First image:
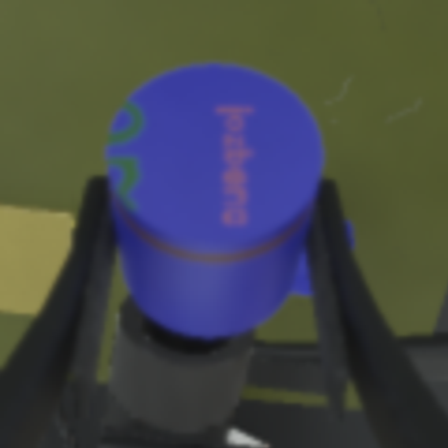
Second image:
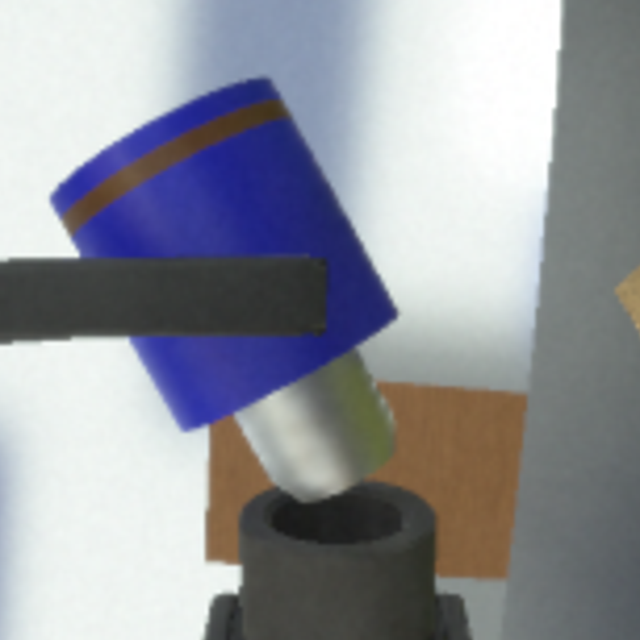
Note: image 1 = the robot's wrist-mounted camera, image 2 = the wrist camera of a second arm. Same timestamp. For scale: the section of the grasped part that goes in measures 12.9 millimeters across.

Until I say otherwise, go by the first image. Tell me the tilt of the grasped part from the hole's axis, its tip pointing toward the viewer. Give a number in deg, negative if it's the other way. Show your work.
If it were straight, the grasped part would be seen about 54° from end-on
It's seen about 25° from end-on
Its rear end leans 54 - 25 = 29° toward the viewer, so its tip points away from the viewer
Final answer: -29

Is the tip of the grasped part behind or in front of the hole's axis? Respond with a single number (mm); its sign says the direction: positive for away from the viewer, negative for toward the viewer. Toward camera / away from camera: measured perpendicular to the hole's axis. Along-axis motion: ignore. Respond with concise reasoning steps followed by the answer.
The first image: tip at x=207, y=291, hole at x=187, y=319
The second image: tip at x=347, y=475, hole at x=337, y=512
Let g be the gap along the axis, d the offset away from the first image's camera, and s the offset to the right in the first image
s ≈ 1.9 mm
In the first image it looks 4.4 mm out along the axis: 0.79 g + 0.62 d - 0.01 s = 4.4
In the second image it looks 0.9 mm across the axis (right is positive): 0.99 d - 0.11 s = 0.9
Solving: g = 4.7 mm, d = 1.1 mm
Final answer: +1.1

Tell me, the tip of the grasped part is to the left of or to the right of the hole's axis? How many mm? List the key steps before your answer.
Tip at x=207, y=291, hole at x=187, y=319
Gap along the axis ≈ 4.8 mm
Pushed straight in, it lands at x=202, y=318
Its miss has a component of 13.5 px to the right
Scale that way ≈ 7.03 px/mm
Offset = 13.5 / 7.03 = 1.9 mm
Final answer: 1.9 mm right
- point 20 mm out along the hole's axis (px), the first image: x=212, y=201
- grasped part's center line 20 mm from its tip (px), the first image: x=211, y=222
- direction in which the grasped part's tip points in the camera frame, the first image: [-0.04, 0.52, 0.85]
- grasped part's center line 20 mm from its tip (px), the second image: x=244, y=289
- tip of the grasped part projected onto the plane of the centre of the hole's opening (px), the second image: x=346, y=520

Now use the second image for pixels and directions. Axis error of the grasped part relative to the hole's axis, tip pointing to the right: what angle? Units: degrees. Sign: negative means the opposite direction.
+28

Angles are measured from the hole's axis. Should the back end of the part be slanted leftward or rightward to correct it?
It should be slanted rightward.
